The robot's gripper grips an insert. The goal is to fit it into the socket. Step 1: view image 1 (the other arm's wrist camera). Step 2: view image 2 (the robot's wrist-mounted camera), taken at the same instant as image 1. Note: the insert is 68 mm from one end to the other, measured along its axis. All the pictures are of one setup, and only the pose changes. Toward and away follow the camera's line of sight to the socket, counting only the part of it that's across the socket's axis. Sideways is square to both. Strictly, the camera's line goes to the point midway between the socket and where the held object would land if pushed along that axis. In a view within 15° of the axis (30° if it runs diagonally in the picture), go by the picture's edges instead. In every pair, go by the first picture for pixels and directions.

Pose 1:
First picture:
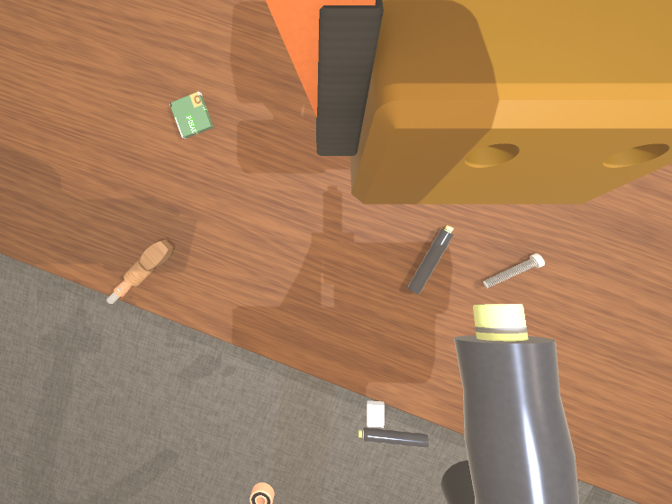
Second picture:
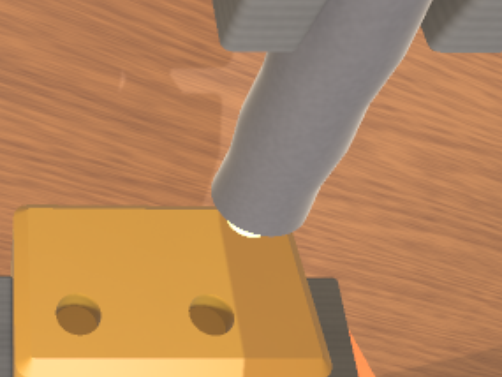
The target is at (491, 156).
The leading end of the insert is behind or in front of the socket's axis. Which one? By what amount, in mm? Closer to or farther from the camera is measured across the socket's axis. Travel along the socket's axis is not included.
4 mm behind
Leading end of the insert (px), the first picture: (496, 304)

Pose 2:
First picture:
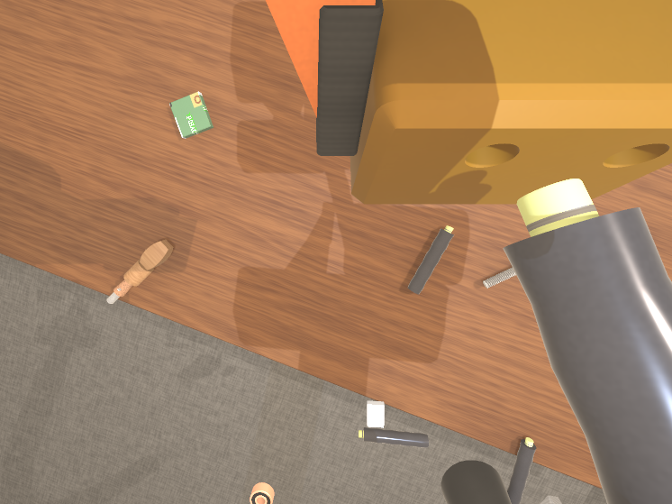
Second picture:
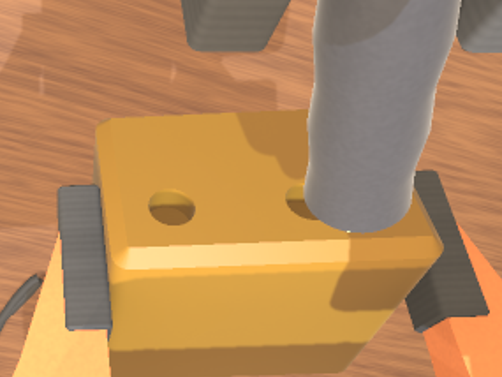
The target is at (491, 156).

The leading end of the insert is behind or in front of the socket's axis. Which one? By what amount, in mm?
8 mm in front
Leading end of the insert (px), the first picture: (546, 191)

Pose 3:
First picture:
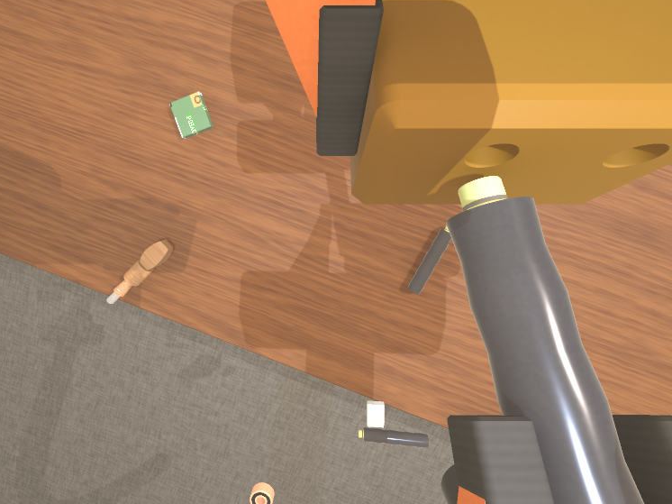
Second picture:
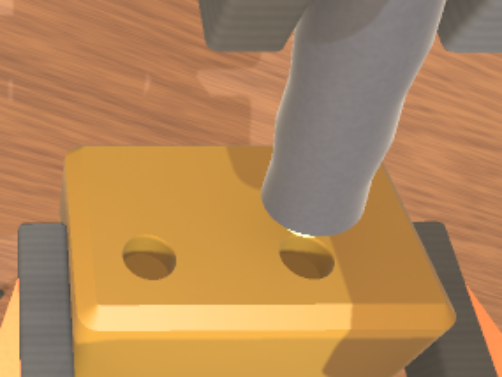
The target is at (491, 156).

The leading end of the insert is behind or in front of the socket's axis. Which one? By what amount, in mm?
4 mm behind
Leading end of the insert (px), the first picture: (478, 184)

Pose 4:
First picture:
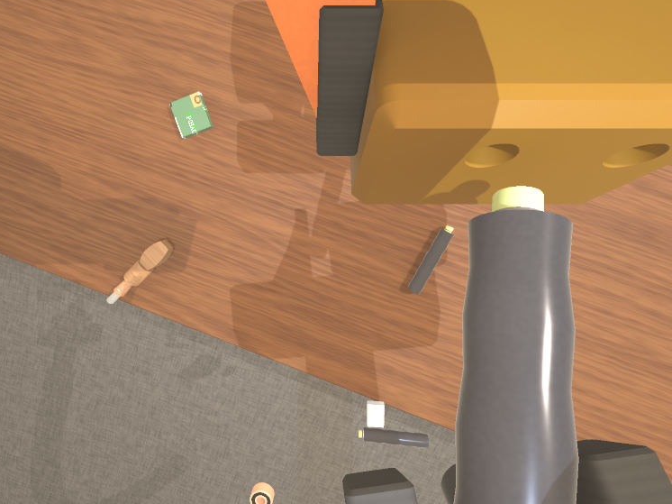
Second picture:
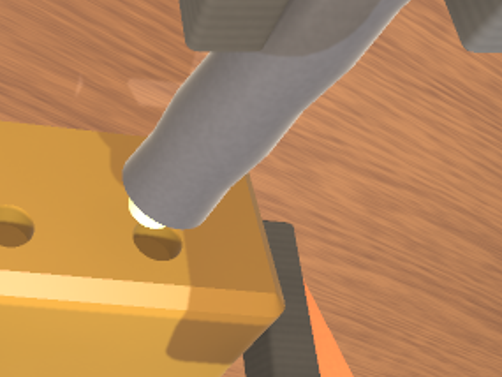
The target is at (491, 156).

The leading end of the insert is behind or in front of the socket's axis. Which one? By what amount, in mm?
2 mm behind
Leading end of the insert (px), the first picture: (517, 195)

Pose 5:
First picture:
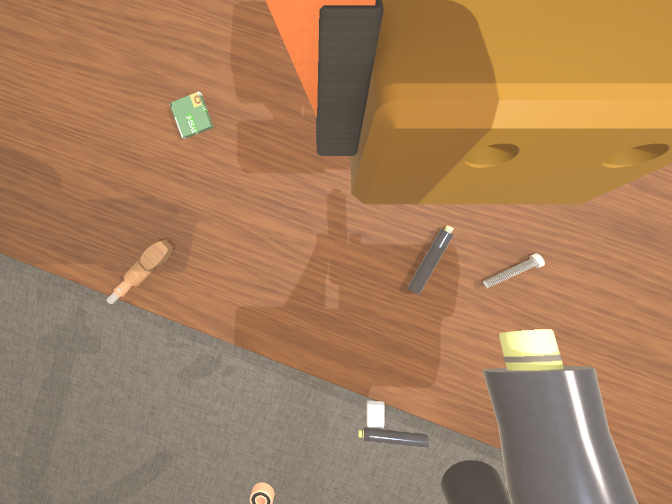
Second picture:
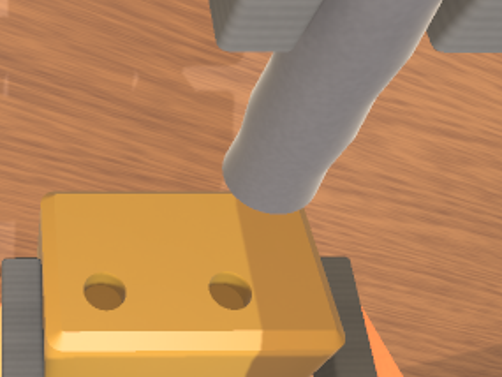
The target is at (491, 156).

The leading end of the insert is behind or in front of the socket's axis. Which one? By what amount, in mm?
4 mm behind
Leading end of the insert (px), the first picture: (524, 331)

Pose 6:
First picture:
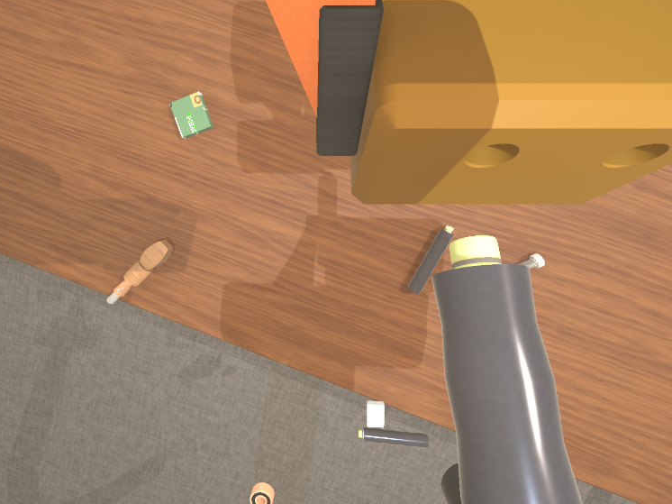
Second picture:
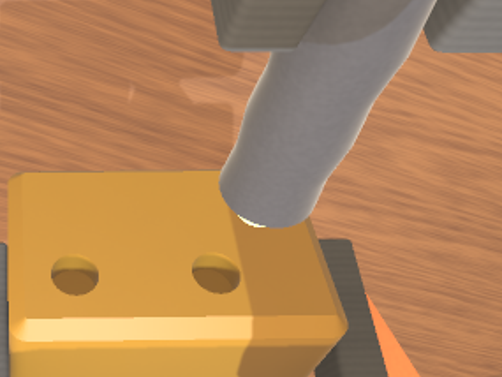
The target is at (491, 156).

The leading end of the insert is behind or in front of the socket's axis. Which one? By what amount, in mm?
1 mm behind
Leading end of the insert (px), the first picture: (472, 242)
